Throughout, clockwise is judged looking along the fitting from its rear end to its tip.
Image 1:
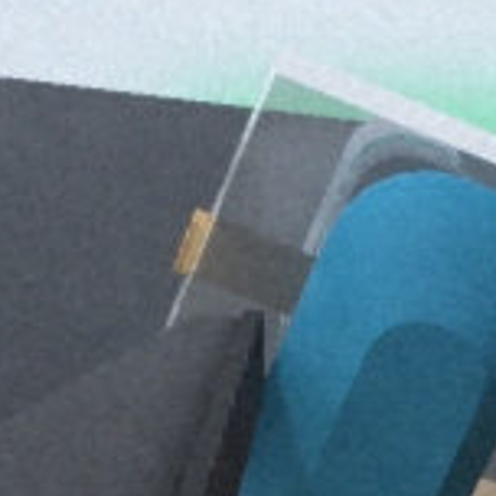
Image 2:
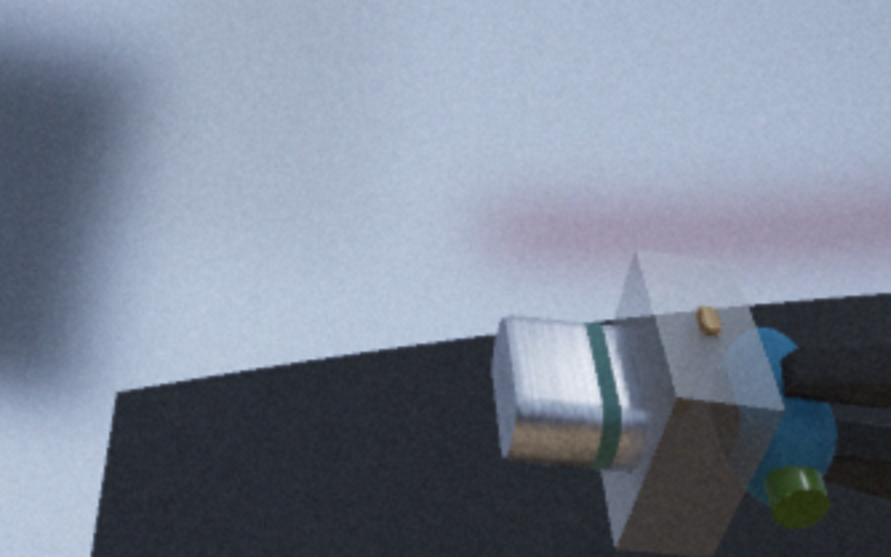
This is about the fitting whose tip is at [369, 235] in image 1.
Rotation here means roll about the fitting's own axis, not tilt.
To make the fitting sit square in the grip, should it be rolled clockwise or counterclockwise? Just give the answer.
Counterclockwise
